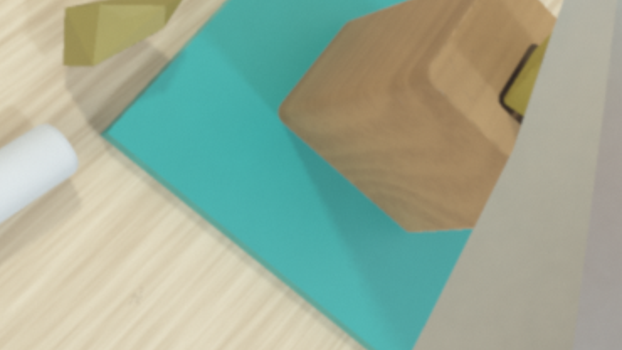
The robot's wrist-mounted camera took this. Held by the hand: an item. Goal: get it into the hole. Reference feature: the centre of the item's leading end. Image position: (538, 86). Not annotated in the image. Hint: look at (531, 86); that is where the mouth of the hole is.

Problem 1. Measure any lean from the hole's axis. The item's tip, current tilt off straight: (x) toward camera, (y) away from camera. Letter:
y

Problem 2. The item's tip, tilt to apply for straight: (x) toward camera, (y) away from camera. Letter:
x

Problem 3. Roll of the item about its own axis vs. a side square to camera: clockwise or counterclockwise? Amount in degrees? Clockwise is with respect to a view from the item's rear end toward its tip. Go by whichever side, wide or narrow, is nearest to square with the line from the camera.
Counterclockwise, 12 degrees
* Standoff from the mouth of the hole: 2 mm
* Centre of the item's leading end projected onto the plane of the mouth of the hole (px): (532, 87)

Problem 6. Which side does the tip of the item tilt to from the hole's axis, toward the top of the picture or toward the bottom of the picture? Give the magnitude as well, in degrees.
Down, 16 degrees

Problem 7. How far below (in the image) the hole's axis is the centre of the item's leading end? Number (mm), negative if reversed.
0
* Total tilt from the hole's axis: 21 degrees
